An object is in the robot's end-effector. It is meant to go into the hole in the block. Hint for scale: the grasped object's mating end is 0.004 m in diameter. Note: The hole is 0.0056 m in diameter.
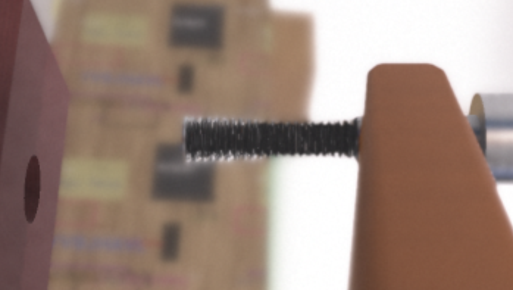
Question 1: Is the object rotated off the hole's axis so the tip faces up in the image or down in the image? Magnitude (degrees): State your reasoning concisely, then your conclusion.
Tip at [184, 139]
20 mm back along its center line: [434, 139]
If it were straight, that would be at [430, 151]
The difference has a component of 11.6 px up in the image
At about 12.37 px/mm, that's 11.6 / 12.37 = 0.9 mm
Its tail end leans asin(0.9 / 20) = 3° that way, so its tip points down in the image
Answer: down, 3°

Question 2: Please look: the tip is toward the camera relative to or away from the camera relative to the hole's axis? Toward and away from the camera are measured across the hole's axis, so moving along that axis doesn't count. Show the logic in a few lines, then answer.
Tip at [184, 139], hole at [32, 189]
Gap along the axis ≈ 12.0 mm
Pushed straight in, it lands at [31, 131]
Its miss has a component of 4.2 px toward the camera
Scale that way ≈ 2.94 px/mm
Offset = 4.2 / 2.94 = 1.4 mm
Answer: toward

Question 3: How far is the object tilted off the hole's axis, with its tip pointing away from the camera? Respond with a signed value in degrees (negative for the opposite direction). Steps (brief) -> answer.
If it were straight, the object would be seen about 87° from end-on
It's seen about 82° from end-on
Its tail end leans 87 - 82 = 5° toward the camera, so its tip points away from the camera
Answer: 5

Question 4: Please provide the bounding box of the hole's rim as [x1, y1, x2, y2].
[23, 154, 40, 223]

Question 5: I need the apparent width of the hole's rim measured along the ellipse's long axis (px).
69 px

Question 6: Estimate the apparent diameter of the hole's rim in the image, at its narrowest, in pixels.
16 px

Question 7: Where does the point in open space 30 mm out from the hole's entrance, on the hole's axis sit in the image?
[400, 205]

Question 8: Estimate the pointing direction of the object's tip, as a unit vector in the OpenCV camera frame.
[-1.00, 0.00, 0.00]

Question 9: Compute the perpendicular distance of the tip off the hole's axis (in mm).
4.8 mm
